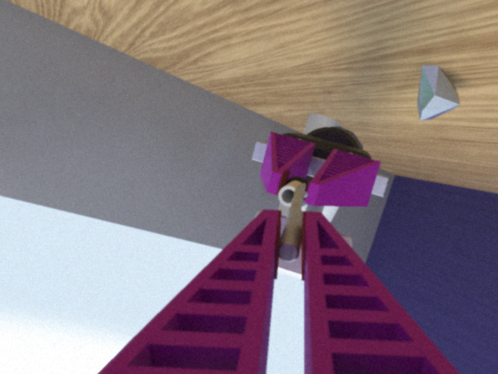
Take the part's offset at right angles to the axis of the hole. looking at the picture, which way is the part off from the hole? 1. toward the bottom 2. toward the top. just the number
2

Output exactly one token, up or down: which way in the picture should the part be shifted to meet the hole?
down

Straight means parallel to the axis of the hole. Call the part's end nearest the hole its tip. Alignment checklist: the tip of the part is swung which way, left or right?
left

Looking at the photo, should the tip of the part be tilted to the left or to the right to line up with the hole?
To the right.

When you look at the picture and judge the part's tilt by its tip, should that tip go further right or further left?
The tip should go further right.

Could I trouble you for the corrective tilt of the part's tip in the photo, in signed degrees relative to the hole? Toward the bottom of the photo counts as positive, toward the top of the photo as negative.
+5°

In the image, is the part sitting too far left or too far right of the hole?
Right

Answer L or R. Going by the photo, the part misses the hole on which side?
R

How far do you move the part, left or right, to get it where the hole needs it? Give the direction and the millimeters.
5.7 mm left
